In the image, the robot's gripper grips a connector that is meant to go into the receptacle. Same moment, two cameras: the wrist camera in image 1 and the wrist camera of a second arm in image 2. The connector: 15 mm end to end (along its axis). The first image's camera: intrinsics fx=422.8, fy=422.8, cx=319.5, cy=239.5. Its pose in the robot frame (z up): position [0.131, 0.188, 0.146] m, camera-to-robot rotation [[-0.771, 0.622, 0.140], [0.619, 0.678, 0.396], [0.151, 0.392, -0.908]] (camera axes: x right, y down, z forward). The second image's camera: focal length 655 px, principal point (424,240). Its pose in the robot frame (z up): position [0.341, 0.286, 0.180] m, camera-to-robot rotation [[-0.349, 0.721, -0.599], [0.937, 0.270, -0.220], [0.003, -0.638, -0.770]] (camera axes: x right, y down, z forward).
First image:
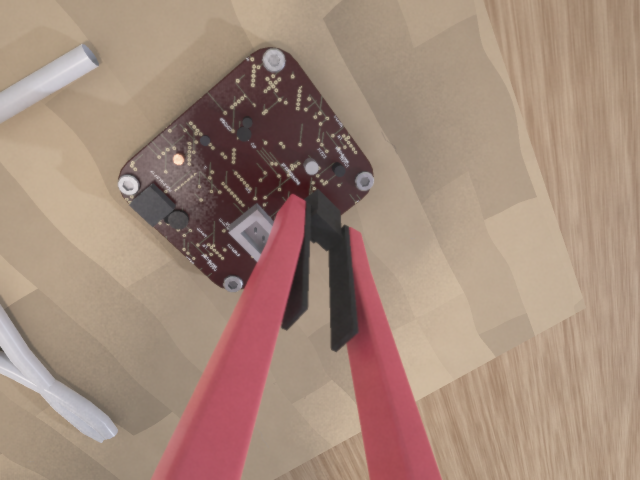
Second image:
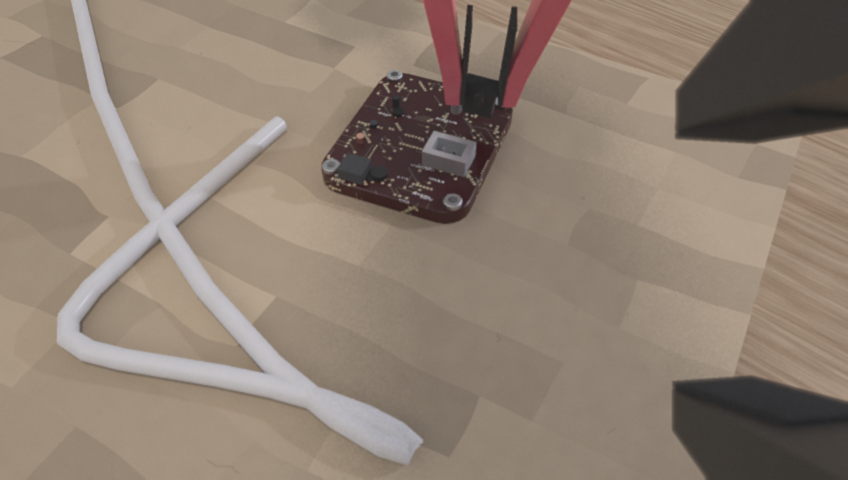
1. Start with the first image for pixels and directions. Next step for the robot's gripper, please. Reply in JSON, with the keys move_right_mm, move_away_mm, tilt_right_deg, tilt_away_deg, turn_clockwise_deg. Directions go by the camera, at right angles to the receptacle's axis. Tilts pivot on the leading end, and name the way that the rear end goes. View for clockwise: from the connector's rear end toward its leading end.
{"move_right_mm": -22.6, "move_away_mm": 7.1, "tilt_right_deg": 11, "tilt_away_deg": -13, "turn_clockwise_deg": 4}
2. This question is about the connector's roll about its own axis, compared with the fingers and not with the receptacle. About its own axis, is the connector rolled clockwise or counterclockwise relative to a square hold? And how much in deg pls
clockwise, 15 deg
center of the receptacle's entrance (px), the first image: (259,239)
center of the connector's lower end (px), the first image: (321,205)
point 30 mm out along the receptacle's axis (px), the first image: (262,282)
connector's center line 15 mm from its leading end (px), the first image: (321,232)
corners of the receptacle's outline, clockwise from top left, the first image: (240,233), (256,220), (279,244), (263,257)
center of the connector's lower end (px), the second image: (478,108)
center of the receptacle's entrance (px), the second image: (449,146)
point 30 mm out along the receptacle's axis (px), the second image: (452,80)
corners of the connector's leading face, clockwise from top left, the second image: (467,97), (495,105), (490,119), (462,111)
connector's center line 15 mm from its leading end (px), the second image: (482,85)
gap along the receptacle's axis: 1 mm
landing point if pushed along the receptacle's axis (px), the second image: (478,111)
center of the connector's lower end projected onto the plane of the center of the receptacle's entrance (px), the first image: (320,203)
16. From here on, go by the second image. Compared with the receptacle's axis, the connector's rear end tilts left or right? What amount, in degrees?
right, 1 deg
